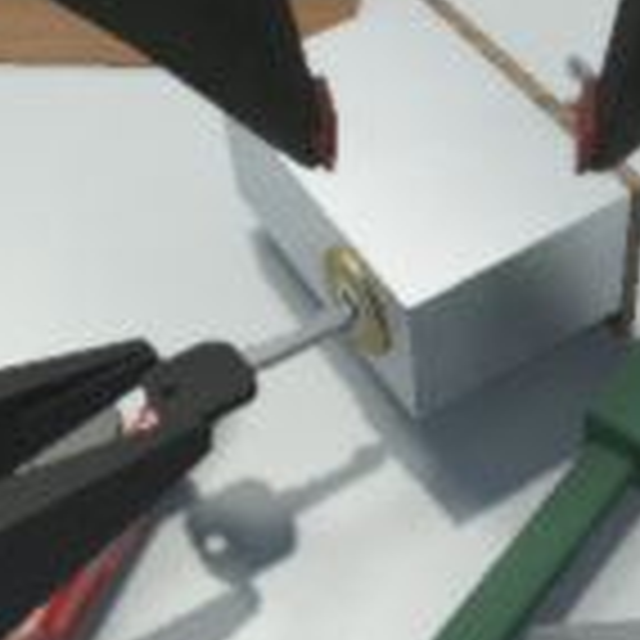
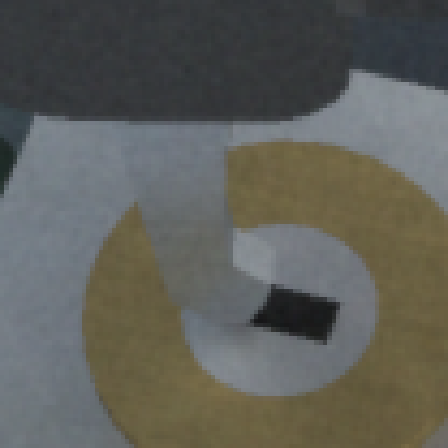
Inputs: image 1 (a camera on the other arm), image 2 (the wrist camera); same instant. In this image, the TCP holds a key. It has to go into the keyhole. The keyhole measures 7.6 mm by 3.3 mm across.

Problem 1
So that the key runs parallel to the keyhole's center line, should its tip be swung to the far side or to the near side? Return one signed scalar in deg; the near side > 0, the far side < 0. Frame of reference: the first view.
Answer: 2
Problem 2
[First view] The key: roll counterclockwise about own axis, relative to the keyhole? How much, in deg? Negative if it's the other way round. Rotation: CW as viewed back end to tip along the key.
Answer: 14
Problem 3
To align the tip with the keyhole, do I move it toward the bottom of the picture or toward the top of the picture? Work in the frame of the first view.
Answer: up
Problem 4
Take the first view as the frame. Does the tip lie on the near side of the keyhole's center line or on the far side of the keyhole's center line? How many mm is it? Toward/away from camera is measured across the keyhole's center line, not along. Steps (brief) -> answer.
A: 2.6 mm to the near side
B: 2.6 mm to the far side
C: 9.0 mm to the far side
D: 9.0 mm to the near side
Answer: The first view: tip at [352, 311], keyhole at [351, 304]
The second view: tip at [232, 304], keyhole at [279, 309]
Let g be the gap along the axis, d the offset away from the first view's camera, and s the offset downward in the first view
s ≈ 1.5 mm
In the first view it looks 0.5 mm out along the axis: 0.96 g + 0.28 d = 0.5
In the second view it looks -3.0 mm across the axis (right is positive): 0.91 d - 0.41 s = -3.0
Solving: g = 1.3 mm, d = -2.6 mm
So: A
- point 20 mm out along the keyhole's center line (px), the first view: [272, 344]
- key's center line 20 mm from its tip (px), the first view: [272, 350]
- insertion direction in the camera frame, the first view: [0.83, -0.42, 0.38]
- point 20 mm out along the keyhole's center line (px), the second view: [246, 147]
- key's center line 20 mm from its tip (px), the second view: [187, 151]
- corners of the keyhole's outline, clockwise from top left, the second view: [233, 275], [342, 302], [327, 345], [217, 317]
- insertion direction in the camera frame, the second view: [0.01, 0.40, 0.92]
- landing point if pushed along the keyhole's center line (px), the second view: [234, 314]
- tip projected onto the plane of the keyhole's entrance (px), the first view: [357, 308]
